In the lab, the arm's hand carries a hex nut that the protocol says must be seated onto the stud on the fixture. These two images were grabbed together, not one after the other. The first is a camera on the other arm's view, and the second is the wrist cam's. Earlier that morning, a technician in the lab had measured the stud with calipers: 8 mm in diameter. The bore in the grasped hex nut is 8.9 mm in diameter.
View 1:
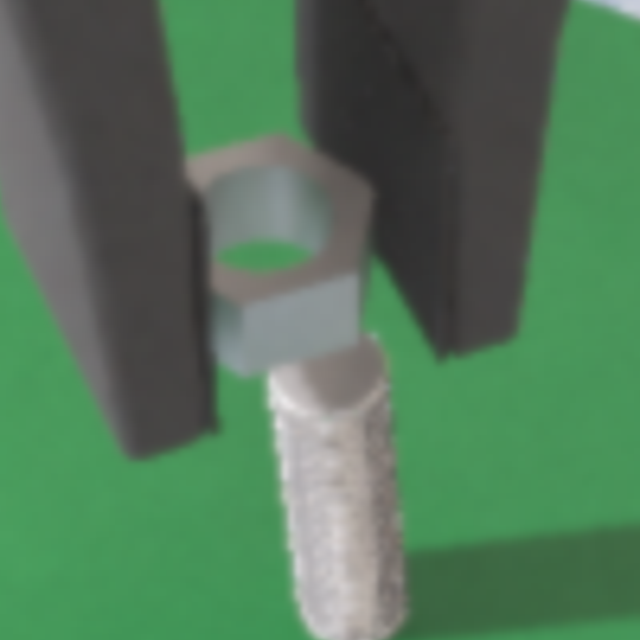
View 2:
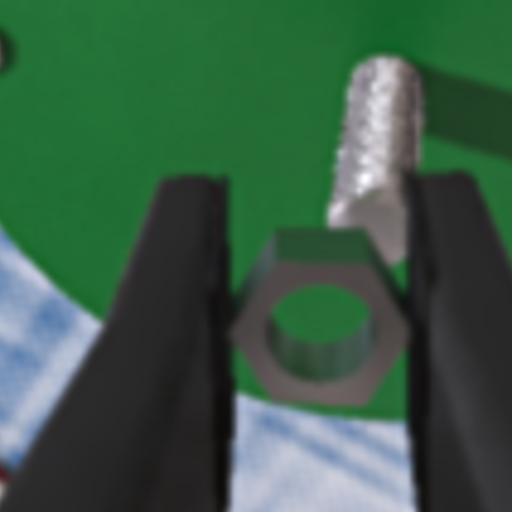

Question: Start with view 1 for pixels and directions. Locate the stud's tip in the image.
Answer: (328, 368)

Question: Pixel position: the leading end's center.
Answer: (264, 291)

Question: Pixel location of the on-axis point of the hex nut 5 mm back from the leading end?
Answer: (263, 237)

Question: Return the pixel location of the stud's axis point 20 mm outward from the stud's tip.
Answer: (308, 183)

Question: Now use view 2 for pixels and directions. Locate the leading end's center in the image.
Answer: (320, 295)

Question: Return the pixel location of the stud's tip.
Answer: (370, 233)

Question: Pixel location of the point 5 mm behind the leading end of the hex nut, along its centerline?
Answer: (320, 323)

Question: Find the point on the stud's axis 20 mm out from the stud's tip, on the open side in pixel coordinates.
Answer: (355, 360)

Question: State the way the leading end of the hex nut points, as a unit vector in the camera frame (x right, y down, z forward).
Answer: [-0.02, -0.35, 0.94]

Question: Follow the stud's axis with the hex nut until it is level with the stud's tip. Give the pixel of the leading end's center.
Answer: (330, 231)

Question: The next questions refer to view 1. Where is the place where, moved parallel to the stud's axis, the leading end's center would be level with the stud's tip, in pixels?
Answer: (277, 387)

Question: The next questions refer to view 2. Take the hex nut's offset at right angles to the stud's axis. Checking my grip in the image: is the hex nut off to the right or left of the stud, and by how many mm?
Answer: Left, 3.6 mm

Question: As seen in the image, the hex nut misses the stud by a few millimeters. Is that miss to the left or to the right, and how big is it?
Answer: To the left, 3.6 mm

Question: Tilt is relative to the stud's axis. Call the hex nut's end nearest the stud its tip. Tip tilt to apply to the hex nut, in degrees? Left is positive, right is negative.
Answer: -5°

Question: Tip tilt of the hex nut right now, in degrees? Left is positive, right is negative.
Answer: +5°

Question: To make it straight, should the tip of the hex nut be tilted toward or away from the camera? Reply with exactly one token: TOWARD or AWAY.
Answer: TOWARD

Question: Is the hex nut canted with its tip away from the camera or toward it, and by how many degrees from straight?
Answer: Tip away from the camera, 6°
